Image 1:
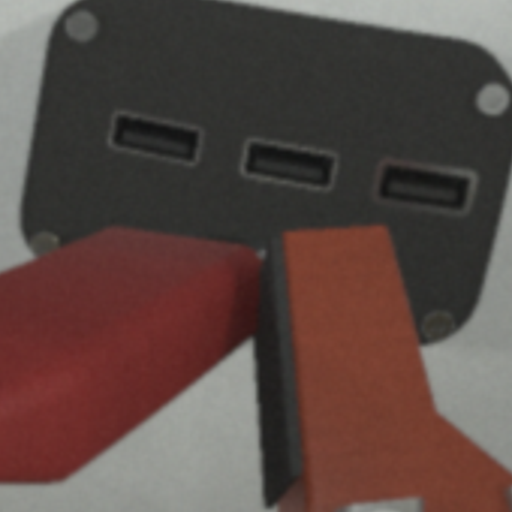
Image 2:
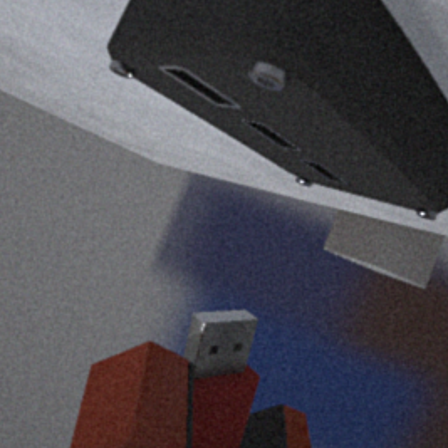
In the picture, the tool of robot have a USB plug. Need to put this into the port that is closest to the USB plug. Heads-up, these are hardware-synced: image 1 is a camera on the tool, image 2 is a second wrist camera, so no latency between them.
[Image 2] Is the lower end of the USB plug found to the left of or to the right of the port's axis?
Right
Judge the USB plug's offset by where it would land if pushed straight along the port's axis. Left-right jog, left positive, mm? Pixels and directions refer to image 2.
4.6 mm
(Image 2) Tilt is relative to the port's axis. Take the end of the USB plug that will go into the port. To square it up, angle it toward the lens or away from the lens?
Away from the lens
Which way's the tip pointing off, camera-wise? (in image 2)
Toward the camera.
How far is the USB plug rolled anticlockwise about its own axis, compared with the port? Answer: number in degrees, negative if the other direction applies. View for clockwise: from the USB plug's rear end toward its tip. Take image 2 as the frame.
9.4
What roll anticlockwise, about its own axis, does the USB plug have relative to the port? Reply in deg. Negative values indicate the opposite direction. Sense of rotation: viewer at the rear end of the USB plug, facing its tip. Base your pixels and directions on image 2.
9.4
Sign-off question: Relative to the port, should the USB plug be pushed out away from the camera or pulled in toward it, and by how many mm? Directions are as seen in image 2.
In toward the camera, 1.5 mm
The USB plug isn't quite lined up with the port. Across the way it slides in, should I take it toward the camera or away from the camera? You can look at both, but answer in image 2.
toward
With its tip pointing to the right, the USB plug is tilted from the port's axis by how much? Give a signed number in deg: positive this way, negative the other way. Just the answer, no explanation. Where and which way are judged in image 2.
-9.2
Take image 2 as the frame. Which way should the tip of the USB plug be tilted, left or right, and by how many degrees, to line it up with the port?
Right, 9.2 degrees
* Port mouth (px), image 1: x=289, y=164
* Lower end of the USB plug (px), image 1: x=225, y=254
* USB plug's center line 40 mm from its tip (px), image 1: x=23, y=368
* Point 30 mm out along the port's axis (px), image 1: x=269, y=231
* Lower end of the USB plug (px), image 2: x=226, y=316
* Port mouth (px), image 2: x=272, y=135
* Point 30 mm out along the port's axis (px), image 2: x=210, y=288
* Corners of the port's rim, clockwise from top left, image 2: x=242, y=120, x=262, y=123, x=301, y=150, x=281, y=146
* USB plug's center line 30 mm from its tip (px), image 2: x=195, y=440
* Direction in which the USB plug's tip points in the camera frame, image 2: [0.20, -0.97, -0.10]
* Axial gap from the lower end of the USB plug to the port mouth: 33.7 mm
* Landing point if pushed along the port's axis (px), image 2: x=295, y=146
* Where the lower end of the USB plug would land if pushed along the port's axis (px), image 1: x=257, y=175
